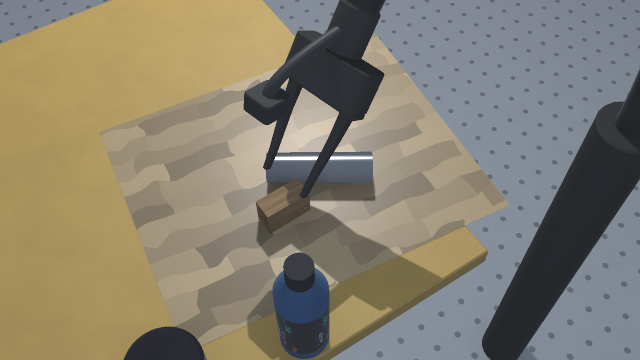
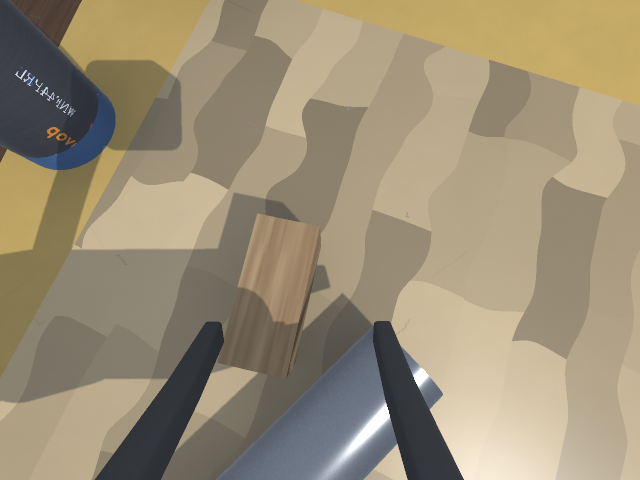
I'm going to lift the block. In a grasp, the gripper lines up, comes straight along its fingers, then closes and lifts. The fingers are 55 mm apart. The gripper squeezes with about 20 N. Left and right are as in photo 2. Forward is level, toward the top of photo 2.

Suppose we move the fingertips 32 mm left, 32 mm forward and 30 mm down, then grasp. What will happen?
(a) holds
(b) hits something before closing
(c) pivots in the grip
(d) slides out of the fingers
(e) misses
b

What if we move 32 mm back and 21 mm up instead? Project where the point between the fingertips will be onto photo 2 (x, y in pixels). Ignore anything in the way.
(290, 453)

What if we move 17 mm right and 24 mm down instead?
(340, 329)
